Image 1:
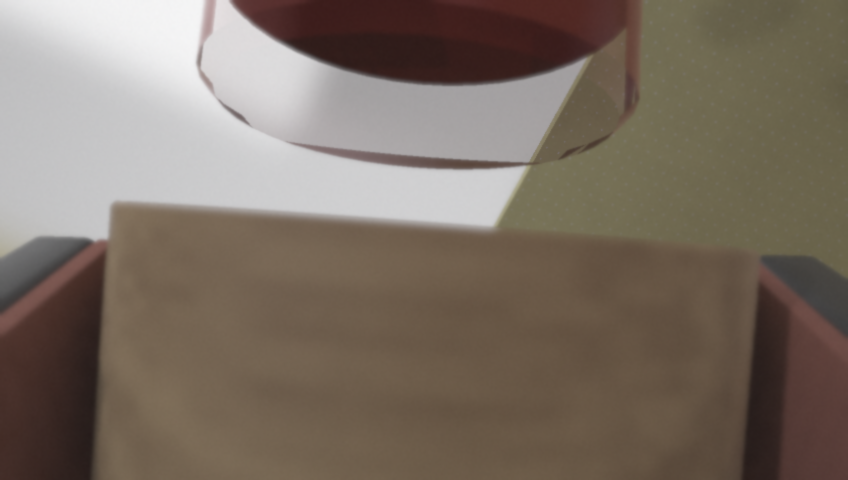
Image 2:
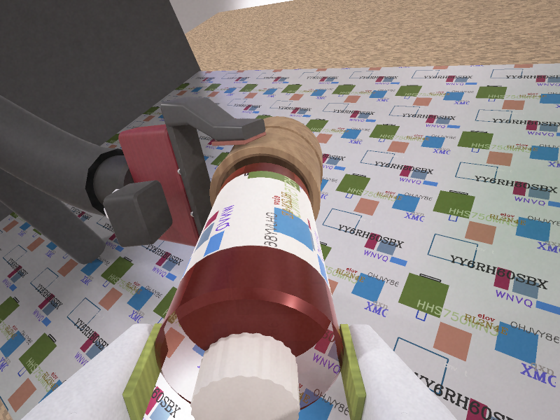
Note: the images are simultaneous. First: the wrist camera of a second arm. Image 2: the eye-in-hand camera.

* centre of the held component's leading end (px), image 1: [416, 123]
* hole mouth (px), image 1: [432, 226]
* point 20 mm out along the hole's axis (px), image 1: [445, 62]
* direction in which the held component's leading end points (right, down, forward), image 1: [-0.08, 0.99, -0.11]
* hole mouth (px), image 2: [263, 201]
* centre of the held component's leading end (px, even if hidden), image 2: [264, 205]
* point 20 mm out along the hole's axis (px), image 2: [258, 216]
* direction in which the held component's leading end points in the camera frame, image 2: [-0.01, -0.43, 0.90]
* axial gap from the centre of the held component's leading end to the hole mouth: 12.9 mm
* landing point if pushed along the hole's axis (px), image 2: [267, 196]
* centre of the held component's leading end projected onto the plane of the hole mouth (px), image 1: [408, 225]

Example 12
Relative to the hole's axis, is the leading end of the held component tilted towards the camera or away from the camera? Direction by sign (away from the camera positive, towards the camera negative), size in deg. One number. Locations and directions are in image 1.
-7

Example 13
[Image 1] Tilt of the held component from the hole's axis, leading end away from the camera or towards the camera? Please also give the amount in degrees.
7 deg towards

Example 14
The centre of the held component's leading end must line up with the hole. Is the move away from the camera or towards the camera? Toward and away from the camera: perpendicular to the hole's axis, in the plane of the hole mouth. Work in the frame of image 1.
towards

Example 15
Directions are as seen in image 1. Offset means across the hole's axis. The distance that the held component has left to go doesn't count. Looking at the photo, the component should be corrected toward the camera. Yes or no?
Yes
